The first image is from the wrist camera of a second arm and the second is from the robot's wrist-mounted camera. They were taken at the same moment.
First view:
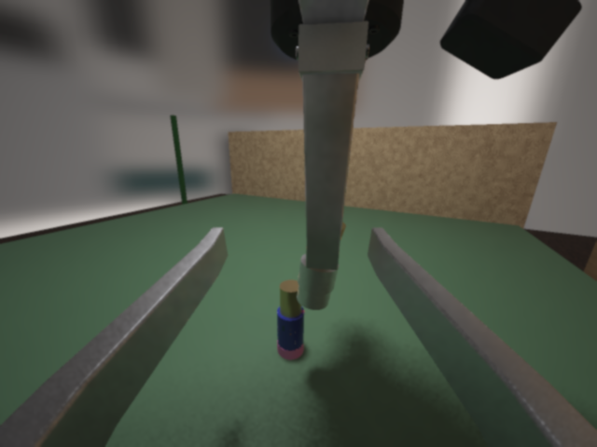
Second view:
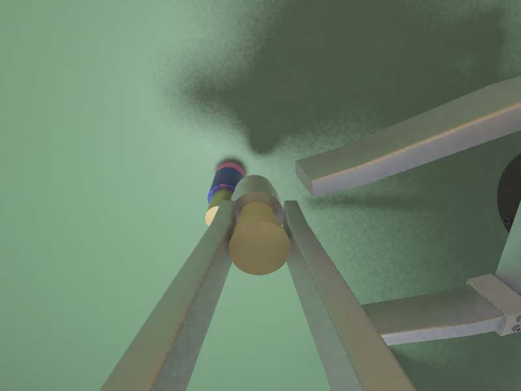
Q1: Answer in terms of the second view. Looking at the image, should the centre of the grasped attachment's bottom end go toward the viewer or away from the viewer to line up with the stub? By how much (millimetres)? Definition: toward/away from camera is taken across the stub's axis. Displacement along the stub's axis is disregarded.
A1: 24 mm away
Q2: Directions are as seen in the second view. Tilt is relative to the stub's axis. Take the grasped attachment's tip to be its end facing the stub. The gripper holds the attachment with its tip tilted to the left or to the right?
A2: The tip is tilted to the left.
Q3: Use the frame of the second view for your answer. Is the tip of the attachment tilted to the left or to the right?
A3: The tip is tilted to the left.
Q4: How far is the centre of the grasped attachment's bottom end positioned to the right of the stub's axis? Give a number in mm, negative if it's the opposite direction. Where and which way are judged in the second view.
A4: 19
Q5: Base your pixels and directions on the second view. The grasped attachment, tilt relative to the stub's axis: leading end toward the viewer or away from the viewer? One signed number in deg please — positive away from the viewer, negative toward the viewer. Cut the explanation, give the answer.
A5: 8
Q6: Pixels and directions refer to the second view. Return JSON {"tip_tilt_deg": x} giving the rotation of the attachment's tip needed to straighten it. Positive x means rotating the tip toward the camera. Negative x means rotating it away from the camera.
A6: {"tip_tilt_deg": 8}
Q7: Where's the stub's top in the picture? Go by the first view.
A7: (290, 285)
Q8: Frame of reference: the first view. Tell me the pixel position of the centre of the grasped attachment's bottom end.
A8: (312, 299)
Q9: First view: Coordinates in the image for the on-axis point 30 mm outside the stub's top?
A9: (290, 253)
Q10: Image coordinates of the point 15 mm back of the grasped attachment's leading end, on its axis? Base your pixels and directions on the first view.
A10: (315, 282)
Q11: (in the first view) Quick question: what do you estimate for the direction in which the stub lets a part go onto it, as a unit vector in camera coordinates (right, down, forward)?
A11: [-0.01, 0.96, 0.29]
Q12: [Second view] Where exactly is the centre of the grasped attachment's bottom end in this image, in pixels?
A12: (254, 194)
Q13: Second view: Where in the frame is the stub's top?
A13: (220, 219)
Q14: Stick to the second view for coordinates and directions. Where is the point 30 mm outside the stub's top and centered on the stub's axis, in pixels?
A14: (213, 248)
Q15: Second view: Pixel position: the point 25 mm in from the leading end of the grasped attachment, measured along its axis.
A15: (256, 211)
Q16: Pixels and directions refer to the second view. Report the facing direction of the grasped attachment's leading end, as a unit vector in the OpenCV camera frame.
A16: [-0.05, -0.35, 0.94]
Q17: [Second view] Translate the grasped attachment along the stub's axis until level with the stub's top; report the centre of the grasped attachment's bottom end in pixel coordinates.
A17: (254, 190)
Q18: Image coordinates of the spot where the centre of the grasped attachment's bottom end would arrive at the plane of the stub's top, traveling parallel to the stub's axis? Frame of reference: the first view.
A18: (312, 303)
